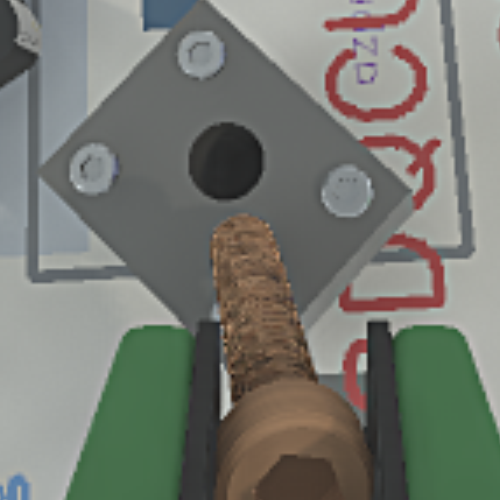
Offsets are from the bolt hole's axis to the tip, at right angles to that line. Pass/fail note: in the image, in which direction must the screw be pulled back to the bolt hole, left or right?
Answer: Left
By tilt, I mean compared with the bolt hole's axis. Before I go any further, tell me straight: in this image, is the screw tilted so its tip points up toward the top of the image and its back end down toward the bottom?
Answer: Yes
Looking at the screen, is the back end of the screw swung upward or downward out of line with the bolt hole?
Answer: downward
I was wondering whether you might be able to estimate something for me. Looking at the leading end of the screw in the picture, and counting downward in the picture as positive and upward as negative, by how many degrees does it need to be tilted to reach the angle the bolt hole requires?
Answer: +21°
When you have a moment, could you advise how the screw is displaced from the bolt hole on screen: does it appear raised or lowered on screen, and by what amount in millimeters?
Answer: Lowered, 10.1 mm
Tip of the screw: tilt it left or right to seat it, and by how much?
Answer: Right by 13°
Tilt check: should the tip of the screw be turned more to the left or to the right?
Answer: right
